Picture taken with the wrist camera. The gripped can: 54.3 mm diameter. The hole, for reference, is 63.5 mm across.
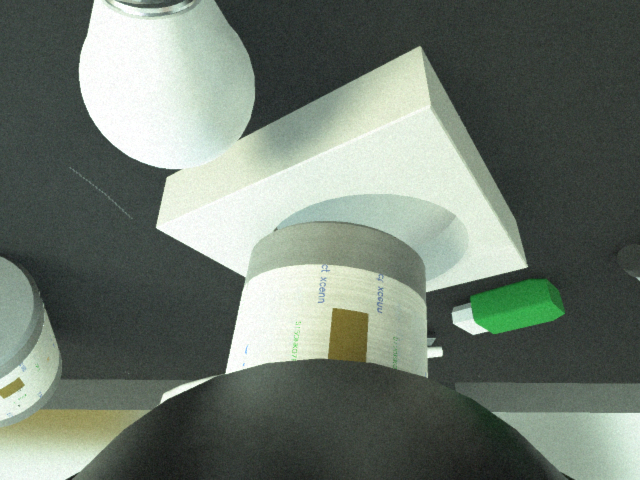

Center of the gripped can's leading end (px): x=337, y=265
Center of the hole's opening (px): x=366, y=252
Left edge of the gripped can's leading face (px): x=259, y=261
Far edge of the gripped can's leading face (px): x=340, y=298
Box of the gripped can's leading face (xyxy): [258, 221, 418, 298]
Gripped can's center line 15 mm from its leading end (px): x=333, y=309
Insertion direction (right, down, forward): [0.00, -0.86, 0.51]
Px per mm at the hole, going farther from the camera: 1.5
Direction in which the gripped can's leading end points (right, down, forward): [0.10, -0.85, 0.52]
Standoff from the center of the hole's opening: 4.7 mm
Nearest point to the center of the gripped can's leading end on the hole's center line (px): x=367, y=266
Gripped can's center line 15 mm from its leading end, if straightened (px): x=338, y=310
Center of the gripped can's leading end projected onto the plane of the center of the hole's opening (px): x=336, y=252
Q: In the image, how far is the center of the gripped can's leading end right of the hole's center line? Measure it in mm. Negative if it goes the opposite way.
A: -9.4
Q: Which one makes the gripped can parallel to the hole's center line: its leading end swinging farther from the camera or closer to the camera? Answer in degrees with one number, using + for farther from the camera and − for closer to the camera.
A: -1
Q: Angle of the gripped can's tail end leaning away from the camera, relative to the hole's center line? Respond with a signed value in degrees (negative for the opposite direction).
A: -1
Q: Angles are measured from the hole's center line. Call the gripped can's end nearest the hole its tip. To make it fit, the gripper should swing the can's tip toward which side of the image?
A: Left
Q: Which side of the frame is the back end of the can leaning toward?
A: Left
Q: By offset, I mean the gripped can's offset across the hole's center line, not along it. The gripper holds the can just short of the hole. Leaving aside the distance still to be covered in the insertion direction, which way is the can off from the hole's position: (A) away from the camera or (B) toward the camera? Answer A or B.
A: B
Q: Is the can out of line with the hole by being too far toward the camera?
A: Yes
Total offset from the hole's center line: 9.5 mm
